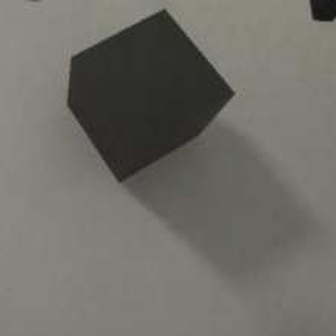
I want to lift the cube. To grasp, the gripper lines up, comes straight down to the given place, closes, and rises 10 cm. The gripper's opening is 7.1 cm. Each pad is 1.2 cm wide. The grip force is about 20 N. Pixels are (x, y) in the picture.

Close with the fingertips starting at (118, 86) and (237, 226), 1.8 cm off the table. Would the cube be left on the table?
Yes
